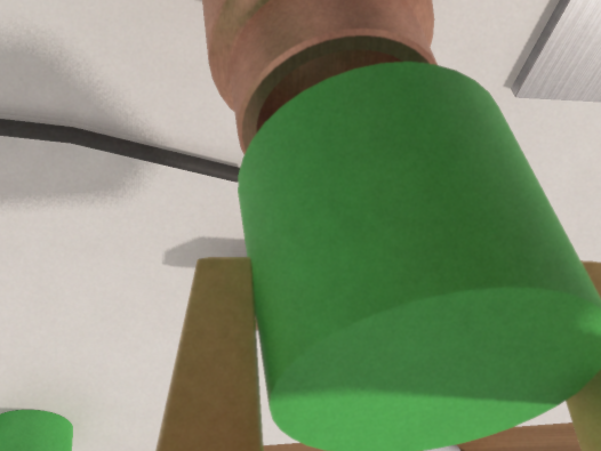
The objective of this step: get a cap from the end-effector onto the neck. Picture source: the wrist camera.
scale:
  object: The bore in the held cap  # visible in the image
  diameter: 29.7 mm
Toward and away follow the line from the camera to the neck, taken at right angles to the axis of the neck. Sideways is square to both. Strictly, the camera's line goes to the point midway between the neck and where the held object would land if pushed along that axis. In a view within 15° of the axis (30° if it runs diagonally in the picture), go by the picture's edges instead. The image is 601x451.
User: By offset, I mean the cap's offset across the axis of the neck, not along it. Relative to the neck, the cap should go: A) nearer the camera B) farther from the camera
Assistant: A
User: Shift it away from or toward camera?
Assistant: Toward
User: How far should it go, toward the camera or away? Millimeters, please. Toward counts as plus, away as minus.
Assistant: +1.4 mm
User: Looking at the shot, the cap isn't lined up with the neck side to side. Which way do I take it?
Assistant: Left
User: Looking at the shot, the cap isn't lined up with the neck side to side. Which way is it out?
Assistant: Right
